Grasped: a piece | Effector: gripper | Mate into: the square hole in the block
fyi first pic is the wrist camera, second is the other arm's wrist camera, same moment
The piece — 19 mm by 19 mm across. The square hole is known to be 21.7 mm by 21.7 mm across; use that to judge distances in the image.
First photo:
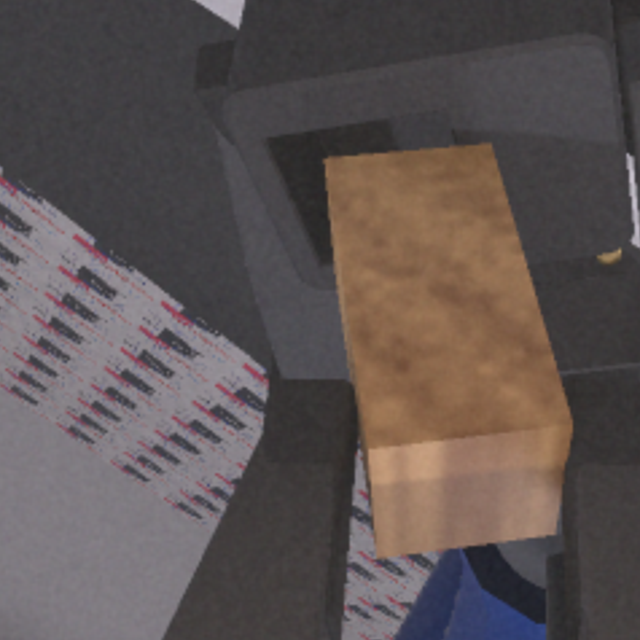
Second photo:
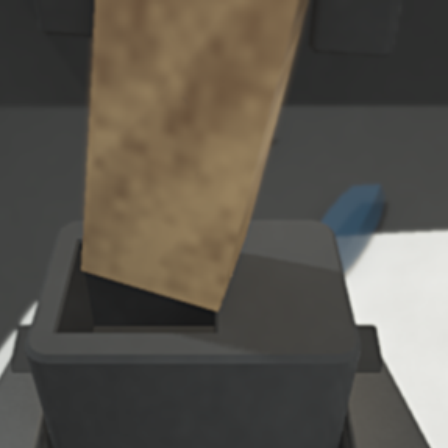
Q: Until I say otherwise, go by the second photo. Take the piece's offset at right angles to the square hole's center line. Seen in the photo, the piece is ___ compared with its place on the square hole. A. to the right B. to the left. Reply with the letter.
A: A
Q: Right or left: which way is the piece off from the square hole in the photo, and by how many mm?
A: Right, 4.3 mm
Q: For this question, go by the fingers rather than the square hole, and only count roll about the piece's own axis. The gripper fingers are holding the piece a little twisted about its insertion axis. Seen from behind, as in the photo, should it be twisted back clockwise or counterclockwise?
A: Counterclockwise
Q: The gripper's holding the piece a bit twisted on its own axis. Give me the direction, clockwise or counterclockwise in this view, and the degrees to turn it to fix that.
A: Counterclockwise, 2.0°
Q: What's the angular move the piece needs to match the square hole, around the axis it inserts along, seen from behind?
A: 13.3 degrees counterclockwise
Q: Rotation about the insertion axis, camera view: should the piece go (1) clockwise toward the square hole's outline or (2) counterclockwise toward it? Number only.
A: 2
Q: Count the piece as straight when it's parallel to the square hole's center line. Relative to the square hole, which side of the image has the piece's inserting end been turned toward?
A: Left
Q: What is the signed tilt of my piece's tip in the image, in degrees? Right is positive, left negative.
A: -10.7°
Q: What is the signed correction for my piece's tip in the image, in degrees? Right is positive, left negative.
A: 10.7°
